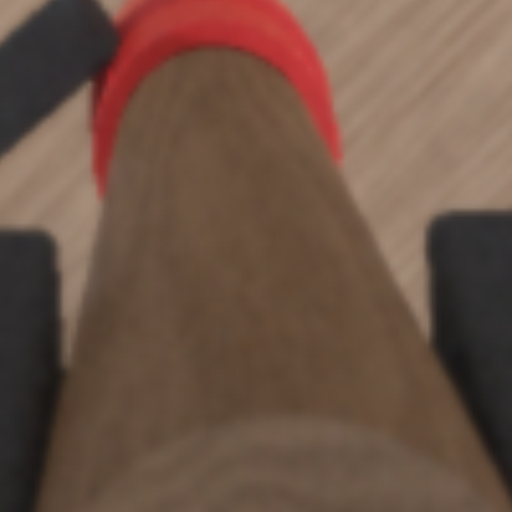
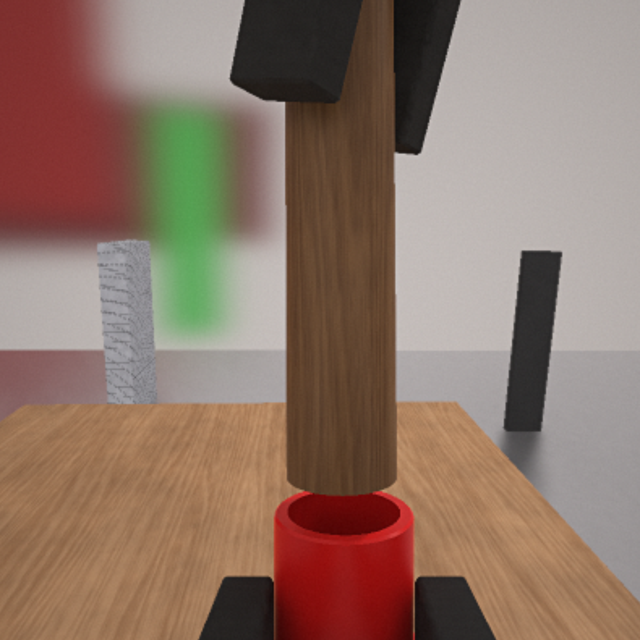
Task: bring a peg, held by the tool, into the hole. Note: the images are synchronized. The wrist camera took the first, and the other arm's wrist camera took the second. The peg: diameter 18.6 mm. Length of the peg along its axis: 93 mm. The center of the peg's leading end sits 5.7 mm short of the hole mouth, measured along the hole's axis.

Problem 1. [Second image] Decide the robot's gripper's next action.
It's lined up and straight, so push it straight in.
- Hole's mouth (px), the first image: (216, 153)
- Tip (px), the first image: (217, 161)
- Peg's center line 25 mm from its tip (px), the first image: (226, 228)
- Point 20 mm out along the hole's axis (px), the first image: (223, 203)
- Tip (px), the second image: (341, 475)
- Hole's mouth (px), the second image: (343, 509)
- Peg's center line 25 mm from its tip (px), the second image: (340, 327)
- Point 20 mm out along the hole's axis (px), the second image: (343, 390)
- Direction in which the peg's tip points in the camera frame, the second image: [0.00, 1.00, -0.02]
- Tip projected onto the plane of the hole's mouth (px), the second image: (341, 509)
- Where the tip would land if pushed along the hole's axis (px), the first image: (215, 148)
